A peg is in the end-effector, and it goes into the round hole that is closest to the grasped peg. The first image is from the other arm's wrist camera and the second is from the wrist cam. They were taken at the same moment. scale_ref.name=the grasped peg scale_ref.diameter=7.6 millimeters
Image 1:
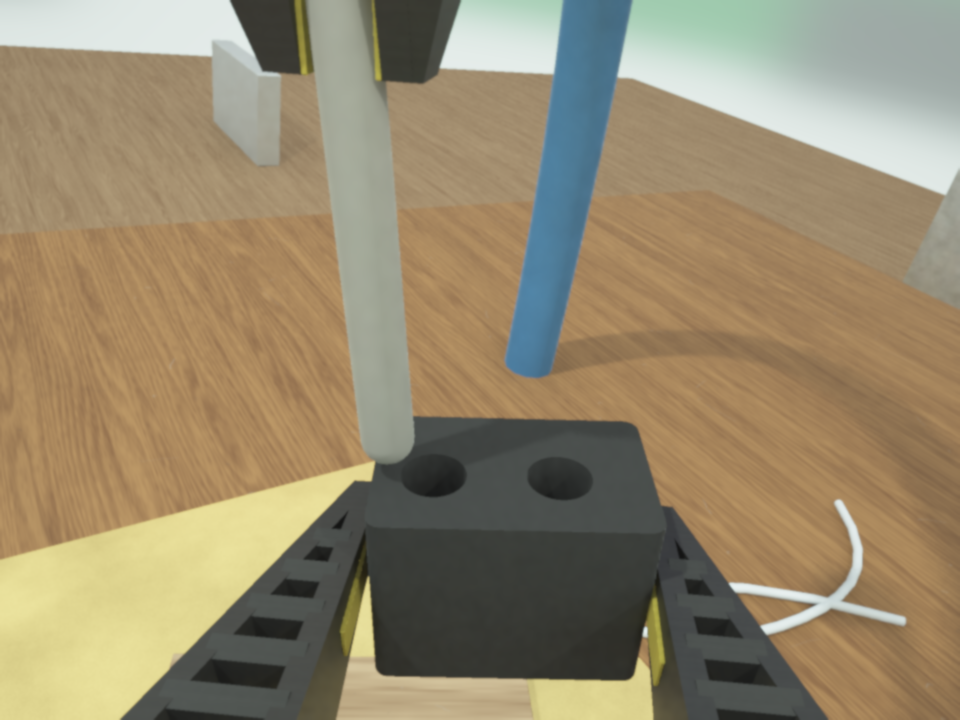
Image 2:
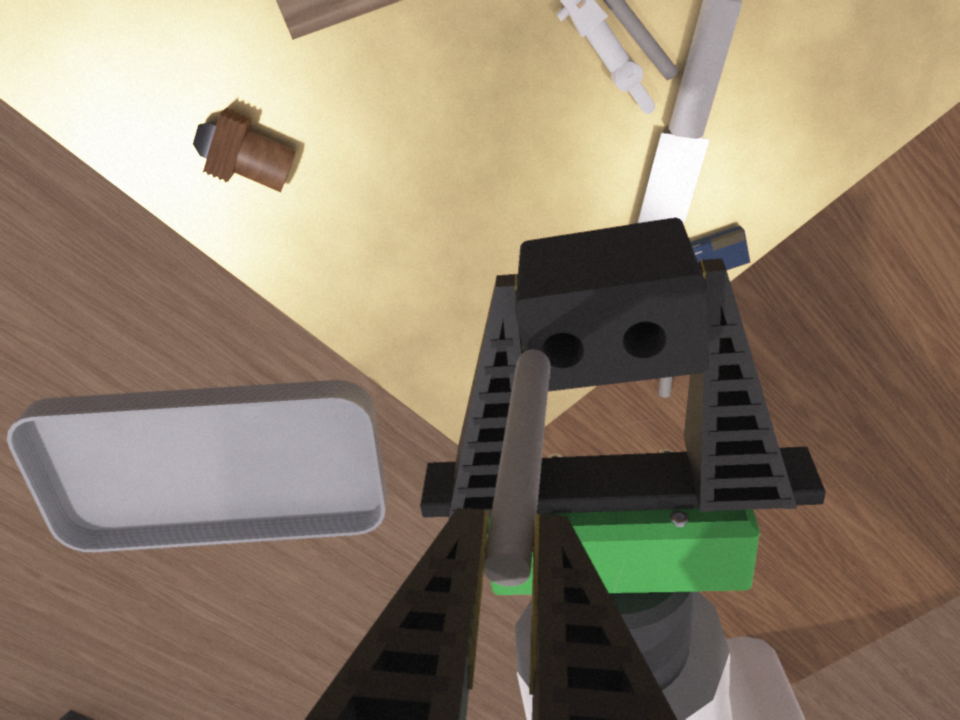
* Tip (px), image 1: (389, 458)
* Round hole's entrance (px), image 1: (433, 474)
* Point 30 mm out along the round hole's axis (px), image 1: (432, 288)
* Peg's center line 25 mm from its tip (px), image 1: (373, 302)
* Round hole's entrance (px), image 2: (562, 350)
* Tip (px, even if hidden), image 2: (534, 357)
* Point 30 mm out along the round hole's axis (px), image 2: (564, 433)
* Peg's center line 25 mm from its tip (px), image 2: (525, 425)
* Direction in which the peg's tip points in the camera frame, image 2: [0.13, -0.54, 0.83]
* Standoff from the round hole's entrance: 2.4 mm
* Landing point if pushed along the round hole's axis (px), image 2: (534, 351)
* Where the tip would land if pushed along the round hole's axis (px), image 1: (390, 471)

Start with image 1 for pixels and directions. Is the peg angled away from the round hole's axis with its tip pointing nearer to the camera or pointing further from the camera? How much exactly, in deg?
1.1 degrees nearer

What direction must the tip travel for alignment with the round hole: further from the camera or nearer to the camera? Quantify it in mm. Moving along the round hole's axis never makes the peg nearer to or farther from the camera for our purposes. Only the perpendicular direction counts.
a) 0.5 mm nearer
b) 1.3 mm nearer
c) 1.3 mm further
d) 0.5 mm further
b

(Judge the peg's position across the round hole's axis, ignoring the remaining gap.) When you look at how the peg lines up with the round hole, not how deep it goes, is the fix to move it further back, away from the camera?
No

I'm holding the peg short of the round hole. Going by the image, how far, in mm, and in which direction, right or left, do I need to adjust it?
6.3 mm, right

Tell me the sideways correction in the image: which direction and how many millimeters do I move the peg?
Right, 6.3 mm

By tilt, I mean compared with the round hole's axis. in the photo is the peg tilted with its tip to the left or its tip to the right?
right

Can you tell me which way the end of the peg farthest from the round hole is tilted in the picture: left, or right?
Left
